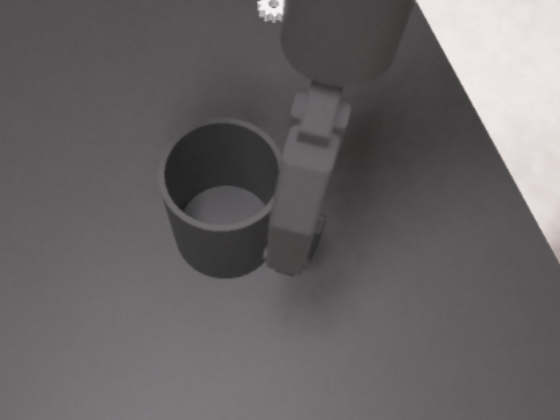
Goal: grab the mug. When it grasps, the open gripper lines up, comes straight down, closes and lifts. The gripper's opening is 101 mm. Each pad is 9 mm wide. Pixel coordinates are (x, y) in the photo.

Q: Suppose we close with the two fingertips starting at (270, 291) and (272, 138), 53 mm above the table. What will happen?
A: It's held firmly, and lifts cleanly.
